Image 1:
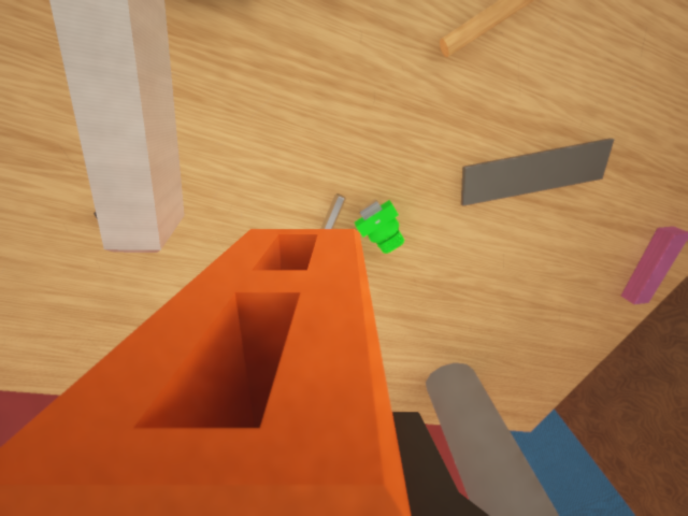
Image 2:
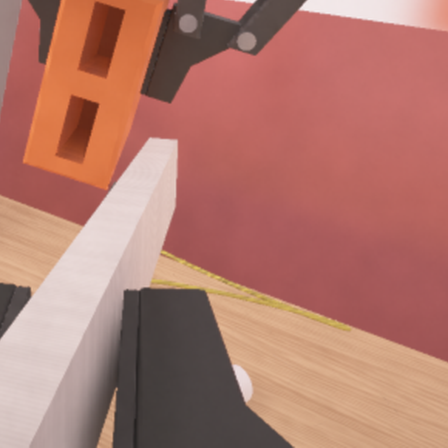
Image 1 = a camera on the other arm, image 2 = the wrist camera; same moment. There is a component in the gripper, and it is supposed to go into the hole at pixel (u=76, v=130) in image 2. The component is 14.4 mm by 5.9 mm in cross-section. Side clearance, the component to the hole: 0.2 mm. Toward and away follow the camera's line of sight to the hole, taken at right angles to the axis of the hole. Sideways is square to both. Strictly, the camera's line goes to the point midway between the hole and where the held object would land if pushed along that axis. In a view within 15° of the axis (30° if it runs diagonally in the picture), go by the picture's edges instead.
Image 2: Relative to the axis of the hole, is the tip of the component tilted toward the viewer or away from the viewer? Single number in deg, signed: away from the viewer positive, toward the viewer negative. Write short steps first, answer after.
Tip at [163, 171]
50 mm back along its center line: [78, 344]
If it were straight, that would be at [133, 395]
The difference has a component of 20.8 px toward the viewer
At about 8.19 px/mm, that's 20.8 / 8.19 = 2.5 mm
Its rear end leans asin(2.5 / 50) = 3° that way, so its tip points away from the viewer
Answer: +3
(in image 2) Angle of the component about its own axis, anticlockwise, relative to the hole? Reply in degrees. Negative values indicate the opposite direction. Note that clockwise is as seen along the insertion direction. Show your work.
Across its tip, its midline runs from [152, 169] to [174, 172]
Matched to the hole, that would run from [152, 167] to [173, 174]
So it's rolled about 16° anticlockwise
Answer: +16
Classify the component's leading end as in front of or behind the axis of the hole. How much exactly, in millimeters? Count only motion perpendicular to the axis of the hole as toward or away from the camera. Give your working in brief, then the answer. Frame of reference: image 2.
Image 2: tip at [163, 171], hole at [76, 130]
Image 1: tip at [151, 233], hole at [290, 249]
Let g be the gap along the axis, d the offset away from image 2's camera, and s the offset to the right in image 2
s ≈ 20.4 mm
In image 2 it looks -3.7 mm out along the axis: 0.42 g + 0.88 d - 0.23 s = -3.7
In image 1 it looks 3.4 mm out along the axis: 0.95 g + 0.31 d + 0.09 s = 3.4
Solving: g = 1.5 mm, d = 0.4 mm
Answer: behind, 0.4 mm
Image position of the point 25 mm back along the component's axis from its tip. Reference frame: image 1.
[120, 20]
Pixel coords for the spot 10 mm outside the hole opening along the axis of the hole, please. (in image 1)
[285, 175]
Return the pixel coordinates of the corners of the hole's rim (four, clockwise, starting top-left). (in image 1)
[278, 234], [317, 234], [307, 270], [251, 270]
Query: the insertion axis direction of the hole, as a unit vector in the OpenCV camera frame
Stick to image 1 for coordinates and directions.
[0.00, 0.94, 0.35]
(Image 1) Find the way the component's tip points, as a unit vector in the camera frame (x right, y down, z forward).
[-0.13, 0.90, 0.41]
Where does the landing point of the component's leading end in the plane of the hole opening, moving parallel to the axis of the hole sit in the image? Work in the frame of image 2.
[163, 167]
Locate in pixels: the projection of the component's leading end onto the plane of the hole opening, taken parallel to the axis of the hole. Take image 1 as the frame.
[154, 244]
